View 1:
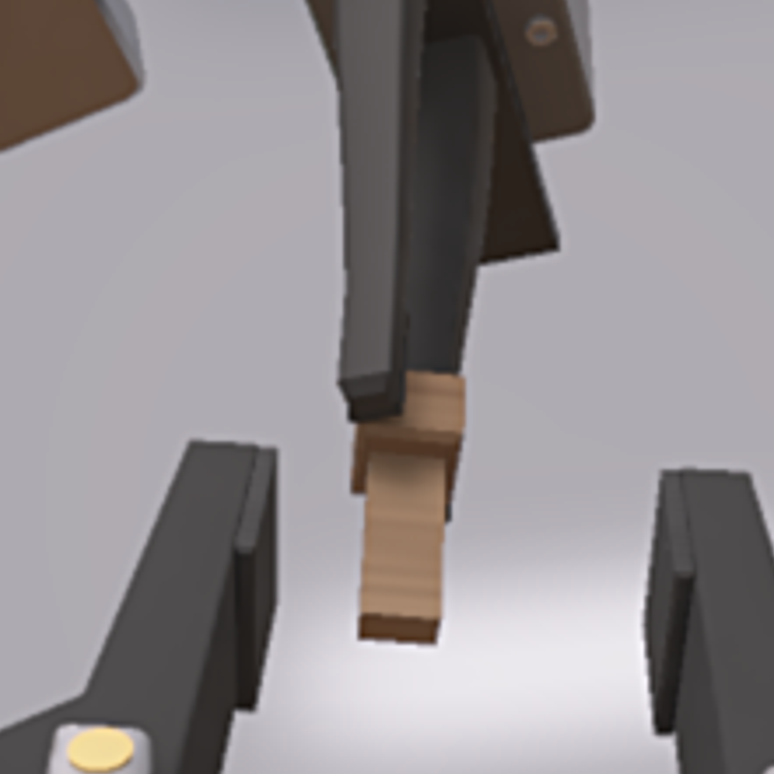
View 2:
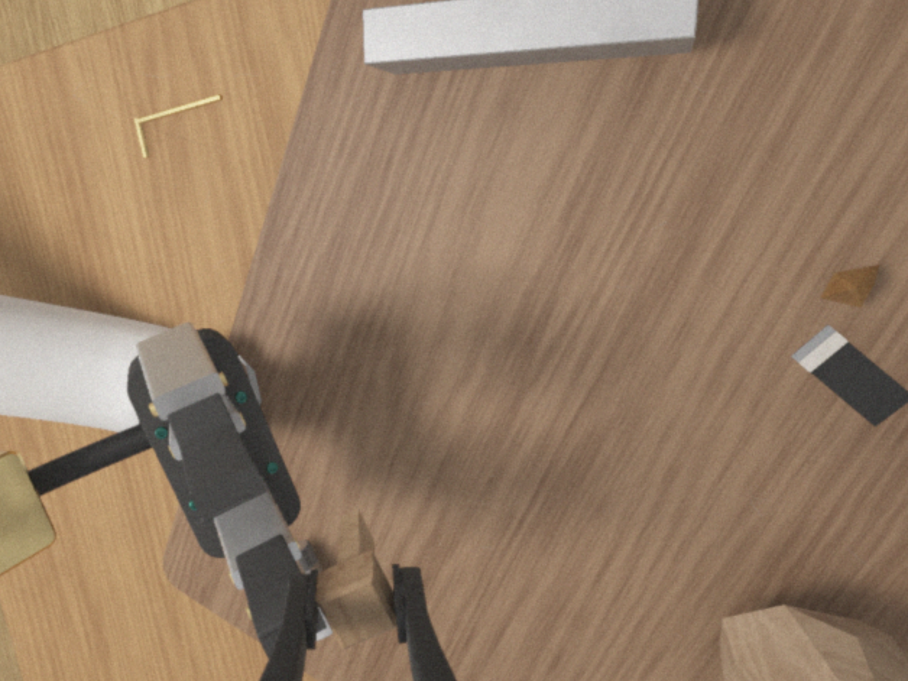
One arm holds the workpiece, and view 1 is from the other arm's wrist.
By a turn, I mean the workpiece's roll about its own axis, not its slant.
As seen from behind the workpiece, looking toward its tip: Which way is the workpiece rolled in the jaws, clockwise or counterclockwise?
counterclockwise
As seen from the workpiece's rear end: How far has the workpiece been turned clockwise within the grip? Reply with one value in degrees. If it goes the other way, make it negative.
-22
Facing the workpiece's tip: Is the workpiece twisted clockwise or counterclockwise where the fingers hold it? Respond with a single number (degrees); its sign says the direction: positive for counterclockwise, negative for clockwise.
-22
